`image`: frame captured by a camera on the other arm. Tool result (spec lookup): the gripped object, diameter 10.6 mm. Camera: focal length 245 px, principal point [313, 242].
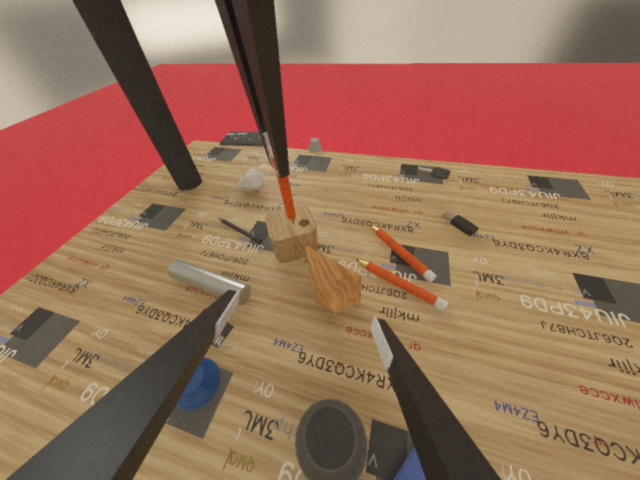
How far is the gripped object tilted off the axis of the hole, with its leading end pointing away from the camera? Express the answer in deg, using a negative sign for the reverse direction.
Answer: 7.0
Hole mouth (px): [304, 222]
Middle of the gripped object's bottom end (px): [293, 224]
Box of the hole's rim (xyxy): [298, 219, 309, 226]
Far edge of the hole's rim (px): [303, 219]
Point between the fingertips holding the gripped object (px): [279, 170]
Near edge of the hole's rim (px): [304, 226]
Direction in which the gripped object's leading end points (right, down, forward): [0.07, 0.57, 0.82]
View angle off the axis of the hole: 46.5°
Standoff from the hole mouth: 1.4 mm
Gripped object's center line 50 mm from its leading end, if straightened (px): [287, 189]
